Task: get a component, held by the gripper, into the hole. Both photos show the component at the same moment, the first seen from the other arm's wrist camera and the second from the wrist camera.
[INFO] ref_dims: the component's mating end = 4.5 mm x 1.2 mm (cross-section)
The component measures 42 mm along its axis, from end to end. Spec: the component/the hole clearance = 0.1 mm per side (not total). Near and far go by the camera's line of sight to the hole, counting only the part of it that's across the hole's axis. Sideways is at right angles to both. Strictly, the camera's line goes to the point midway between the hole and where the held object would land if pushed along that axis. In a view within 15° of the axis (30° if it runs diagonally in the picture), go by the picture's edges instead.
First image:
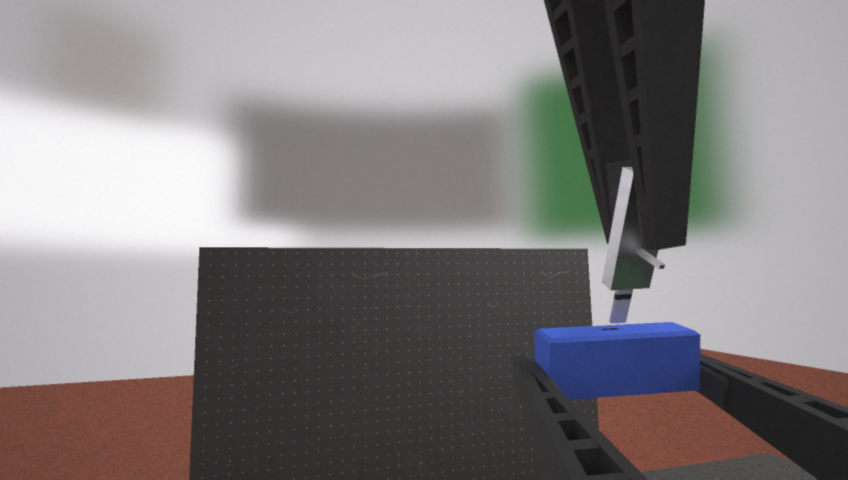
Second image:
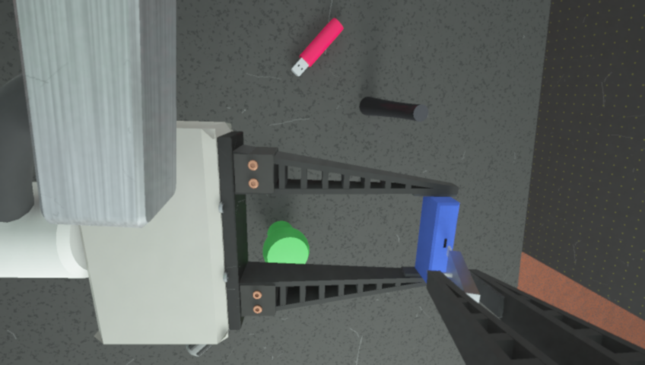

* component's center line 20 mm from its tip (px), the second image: [456, 272]
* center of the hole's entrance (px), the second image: [445, 243]
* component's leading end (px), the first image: [617, 322]
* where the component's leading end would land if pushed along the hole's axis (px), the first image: [617, 327]
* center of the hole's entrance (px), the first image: [610, 329]
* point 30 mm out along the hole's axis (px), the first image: [611, 218]
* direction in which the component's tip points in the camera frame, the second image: [0.22, -0.24, 0.95]
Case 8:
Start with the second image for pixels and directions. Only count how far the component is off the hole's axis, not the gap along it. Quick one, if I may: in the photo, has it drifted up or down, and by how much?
Down, 1.3 mm
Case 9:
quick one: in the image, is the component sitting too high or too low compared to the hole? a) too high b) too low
b
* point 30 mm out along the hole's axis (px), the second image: [484, 280]
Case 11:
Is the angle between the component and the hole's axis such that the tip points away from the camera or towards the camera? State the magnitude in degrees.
14 deg away
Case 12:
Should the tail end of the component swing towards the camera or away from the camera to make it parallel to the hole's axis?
away
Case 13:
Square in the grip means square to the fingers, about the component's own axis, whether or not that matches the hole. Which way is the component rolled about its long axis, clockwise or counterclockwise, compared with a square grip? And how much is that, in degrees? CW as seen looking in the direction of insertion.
Can't tell exactly from this view: somewhere between 18 deg clockwise and 10 deg counterclockwise. I'd look again from closer, or from another side.
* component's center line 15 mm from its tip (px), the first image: [627, 273]
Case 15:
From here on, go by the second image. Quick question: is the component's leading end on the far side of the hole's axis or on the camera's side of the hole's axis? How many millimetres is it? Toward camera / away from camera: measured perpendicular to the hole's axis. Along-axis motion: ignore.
2.8 mm to the far side
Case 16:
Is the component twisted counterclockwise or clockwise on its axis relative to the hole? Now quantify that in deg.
Can't tell exactly from this view: probably between 14 deg clockwise and 14 deg counterclockwise. A closer look or another angle would help.
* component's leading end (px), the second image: [448, 250]
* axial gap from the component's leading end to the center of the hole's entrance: 1.5 mm
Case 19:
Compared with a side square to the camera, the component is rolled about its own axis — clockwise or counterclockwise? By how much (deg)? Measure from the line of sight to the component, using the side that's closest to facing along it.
Unclear from this view: probably between 44 deg clockwise and 16 deg clockwise. A closer look or another angle would help.
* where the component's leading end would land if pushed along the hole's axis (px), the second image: [446, 248]
